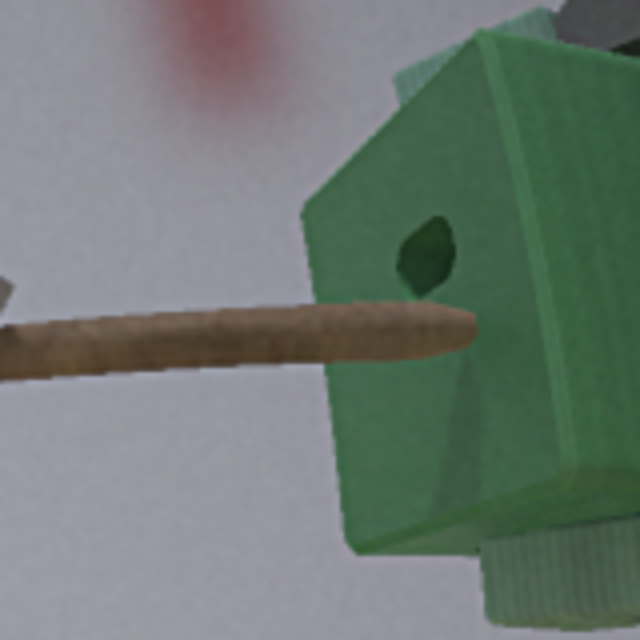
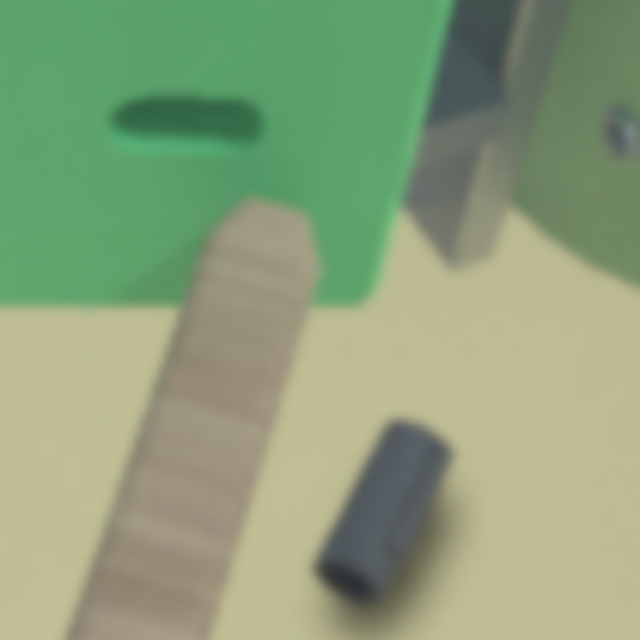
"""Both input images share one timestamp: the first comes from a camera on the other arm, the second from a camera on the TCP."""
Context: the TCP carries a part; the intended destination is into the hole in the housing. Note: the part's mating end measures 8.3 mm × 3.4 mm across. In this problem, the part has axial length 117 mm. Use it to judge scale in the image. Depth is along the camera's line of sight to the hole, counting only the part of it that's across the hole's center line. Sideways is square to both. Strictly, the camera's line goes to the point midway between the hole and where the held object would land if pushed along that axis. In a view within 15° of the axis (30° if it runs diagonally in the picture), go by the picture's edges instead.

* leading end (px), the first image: [470, 330]
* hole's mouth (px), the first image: [424, 259]
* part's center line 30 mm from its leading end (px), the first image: [94, 347]
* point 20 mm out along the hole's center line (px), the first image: [204, 245]
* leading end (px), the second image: [275, 213]
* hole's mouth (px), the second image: [186, 125]
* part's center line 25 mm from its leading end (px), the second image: [179, 512]
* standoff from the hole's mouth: 0.9 mm
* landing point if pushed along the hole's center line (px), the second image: [274, 203]
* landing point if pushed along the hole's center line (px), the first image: [480, 331]
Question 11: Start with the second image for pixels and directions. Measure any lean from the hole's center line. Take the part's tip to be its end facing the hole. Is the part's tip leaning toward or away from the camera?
It's leaning away from the camera.
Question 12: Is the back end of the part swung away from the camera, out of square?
No
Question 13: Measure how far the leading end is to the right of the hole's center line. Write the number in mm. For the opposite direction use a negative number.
5.6
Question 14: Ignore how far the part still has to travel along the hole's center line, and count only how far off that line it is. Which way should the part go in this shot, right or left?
It should go left.
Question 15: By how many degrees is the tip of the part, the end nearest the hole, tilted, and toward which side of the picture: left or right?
18° to the right
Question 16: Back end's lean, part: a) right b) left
b
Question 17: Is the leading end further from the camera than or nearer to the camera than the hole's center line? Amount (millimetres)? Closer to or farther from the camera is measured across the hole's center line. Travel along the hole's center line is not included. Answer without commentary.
further, 9.0 mm
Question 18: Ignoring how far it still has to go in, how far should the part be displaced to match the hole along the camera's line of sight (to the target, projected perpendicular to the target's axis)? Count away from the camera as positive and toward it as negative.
-9.0 mm
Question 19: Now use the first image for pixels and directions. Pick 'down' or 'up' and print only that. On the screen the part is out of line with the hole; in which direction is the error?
down
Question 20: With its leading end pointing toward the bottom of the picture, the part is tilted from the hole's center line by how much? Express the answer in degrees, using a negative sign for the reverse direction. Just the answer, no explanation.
-5
